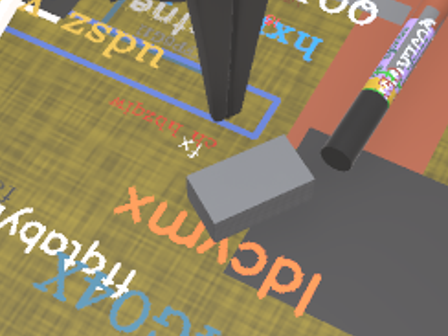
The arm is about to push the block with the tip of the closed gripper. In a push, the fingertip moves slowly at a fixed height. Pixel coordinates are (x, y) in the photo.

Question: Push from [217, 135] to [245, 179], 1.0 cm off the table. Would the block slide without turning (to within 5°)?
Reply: Yes
